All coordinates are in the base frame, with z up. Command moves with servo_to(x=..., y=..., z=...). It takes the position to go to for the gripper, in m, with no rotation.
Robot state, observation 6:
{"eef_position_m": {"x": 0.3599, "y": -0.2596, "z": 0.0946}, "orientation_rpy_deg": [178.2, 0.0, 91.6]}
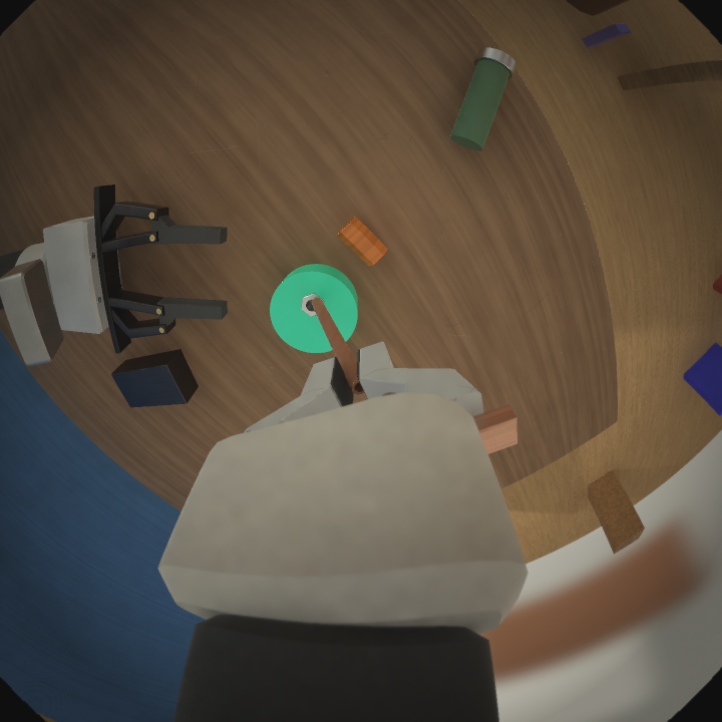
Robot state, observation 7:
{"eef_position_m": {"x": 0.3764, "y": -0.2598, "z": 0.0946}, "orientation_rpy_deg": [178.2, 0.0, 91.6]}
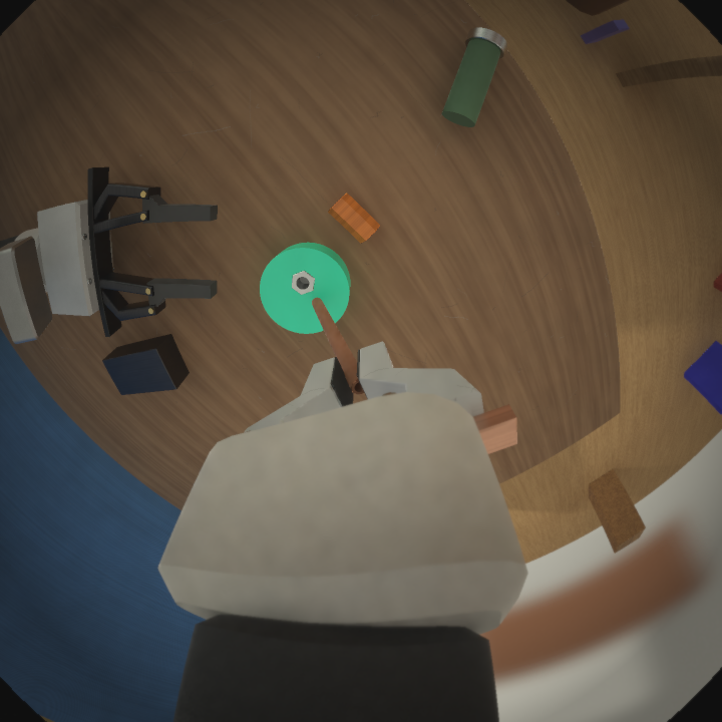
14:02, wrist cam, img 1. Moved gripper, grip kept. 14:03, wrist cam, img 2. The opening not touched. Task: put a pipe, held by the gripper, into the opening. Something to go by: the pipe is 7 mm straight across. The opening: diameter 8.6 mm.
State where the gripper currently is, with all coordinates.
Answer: {"x": 0.3764, "y": -0.2598, "z": 0.0946}
